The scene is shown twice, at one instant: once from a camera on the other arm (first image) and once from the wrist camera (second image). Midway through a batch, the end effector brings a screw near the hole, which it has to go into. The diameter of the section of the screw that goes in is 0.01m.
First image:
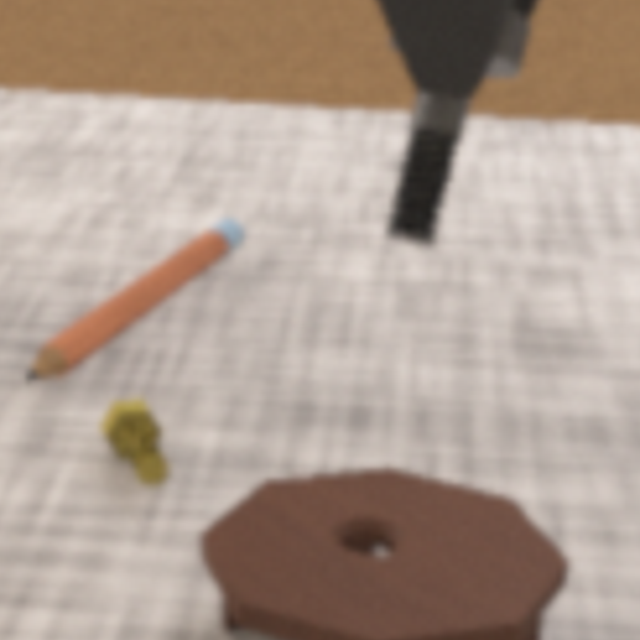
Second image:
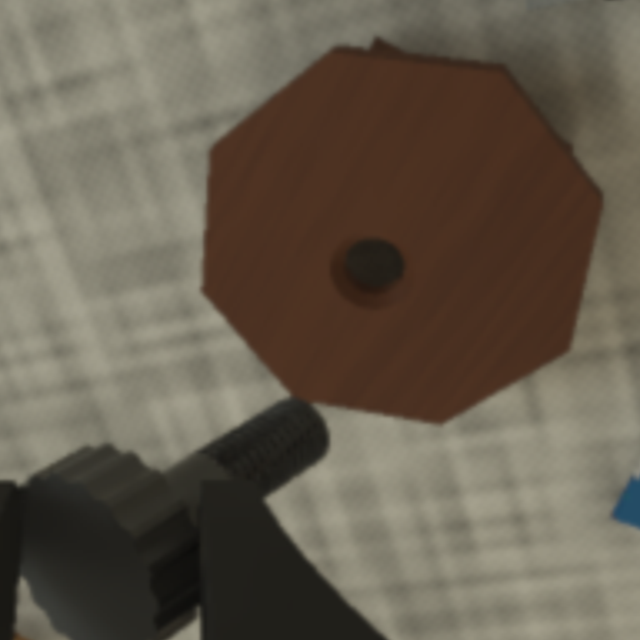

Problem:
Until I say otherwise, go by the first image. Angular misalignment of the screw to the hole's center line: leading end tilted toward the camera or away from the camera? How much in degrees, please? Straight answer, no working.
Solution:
toward, 25°

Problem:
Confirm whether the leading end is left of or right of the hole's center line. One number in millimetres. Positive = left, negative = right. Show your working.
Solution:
Leading end at (408, 241), hole at (369, 535)
Gap along the axis ≈ 59.4 mm
Pushed straight in, it lands at (386, 535)
Its miss has a component of 17.6 px right
Scale that way ≈ 5.16 px/mm
Offset = 17.6 / 5.16 = 3.4 mm
Final answer: -3.4

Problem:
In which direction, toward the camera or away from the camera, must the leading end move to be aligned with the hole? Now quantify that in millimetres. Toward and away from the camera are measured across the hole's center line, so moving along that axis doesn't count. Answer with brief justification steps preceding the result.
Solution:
The first image: leading end at (408, 241), hole at (369, 535)
The second image: leading end at (302, 429), hole at (372, 270)
Let g be the gap along the axis, d the offset away from the first image's camera, and s the offset to the right in the first image
s ≈ 3.4 mm
In the first image it looks 52.8 mm out along the axis: 0.88 g + 0.47 d = 52.8
In the second image it looks -2.3 mm across the axis (right is positive): -0.85 d - 0.53 s = -2.3
Solving: g = 59.7 mm, d = 0.6 mm
Final answer: toward, 0.6 mm

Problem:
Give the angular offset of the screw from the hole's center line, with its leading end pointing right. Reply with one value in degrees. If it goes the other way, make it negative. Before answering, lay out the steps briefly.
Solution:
Leading end at (408, 241)
20 mm back along its center line: (436, 130)
If it were straight, that would be at (417, 129)
The difference has a component of 19.4 px right
At about 5.73 px/mm, that's 19.4 / 5.73 = 3.4 mm
Its rear end leans asin(3.4 / 20) = 10° that way, so its leading end points left
Final answer: -10
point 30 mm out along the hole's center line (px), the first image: (379, 393)
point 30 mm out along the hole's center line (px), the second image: (346, 350)
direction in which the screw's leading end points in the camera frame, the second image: [0.67, -0.34, 0.66]
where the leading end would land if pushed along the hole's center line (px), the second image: (363, 254)

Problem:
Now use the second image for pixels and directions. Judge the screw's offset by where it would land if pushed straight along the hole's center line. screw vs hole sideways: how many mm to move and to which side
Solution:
2.4 mm, right

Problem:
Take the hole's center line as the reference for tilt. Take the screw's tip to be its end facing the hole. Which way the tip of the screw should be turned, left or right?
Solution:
It should be turned to the left.

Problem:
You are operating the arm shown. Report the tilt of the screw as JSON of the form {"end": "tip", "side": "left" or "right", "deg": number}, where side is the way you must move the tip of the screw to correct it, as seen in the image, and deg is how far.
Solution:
{"end": "tip", "side": "left", "deg": 26}
